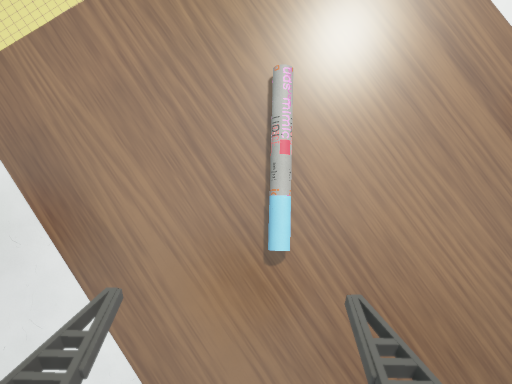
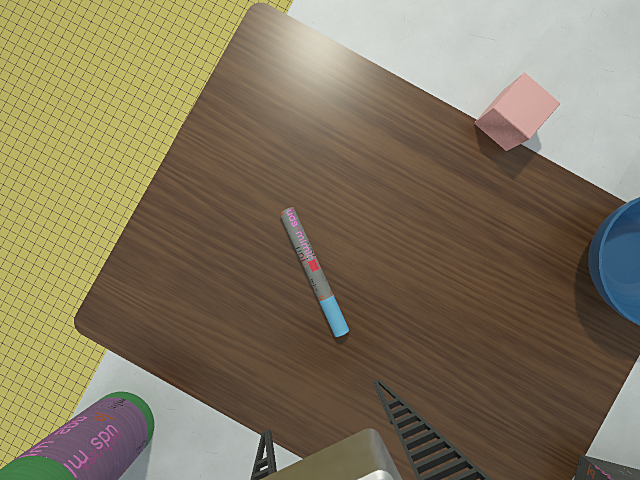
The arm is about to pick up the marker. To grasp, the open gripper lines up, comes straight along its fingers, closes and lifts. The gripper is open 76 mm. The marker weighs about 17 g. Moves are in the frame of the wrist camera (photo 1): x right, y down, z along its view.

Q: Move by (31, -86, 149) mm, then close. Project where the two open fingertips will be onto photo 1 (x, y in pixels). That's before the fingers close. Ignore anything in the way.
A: (237, 125) and (334, 128)

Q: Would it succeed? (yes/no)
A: yes

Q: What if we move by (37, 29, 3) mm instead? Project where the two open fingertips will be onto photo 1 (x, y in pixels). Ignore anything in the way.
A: (231, 374) and (446, 379)

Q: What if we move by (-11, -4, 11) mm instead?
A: (105, 273) and (308, 279)

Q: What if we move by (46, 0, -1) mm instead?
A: (257, 293) and (479, 299)

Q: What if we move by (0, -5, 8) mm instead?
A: (131, 272) and (339, 279)

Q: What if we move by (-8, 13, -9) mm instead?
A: (86, 341) and (327, 348)

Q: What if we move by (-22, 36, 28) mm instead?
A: (97, 358) and (275, 362)

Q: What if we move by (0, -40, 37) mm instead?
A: (155, 179) and (323, 185)

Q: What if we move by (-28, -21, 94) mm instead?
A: (137, 214) and (260, 218)
